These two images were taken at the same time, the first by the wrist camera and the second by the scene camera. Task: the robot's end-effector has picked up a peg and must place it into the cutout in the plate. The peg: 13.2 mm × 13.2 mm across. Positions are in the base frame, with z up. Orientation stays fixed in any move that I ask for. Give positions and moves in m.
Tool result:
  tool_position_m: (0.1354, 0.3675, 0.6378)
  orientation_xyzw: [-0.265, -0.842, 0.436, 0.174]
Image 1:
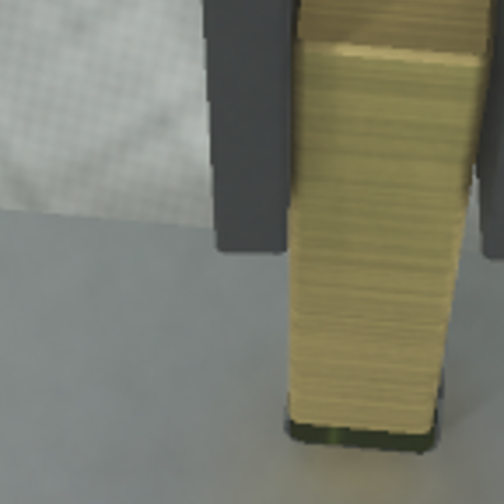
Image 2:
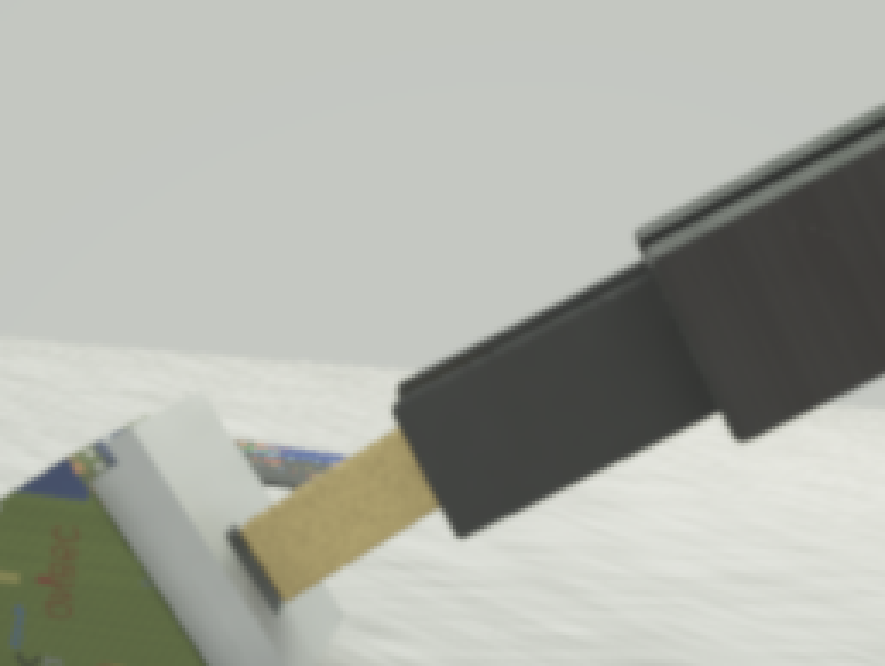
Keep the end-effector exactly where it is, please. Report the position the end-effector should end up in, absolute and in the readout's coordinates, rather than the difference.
(0.1354, 0.3675, 0.6378)
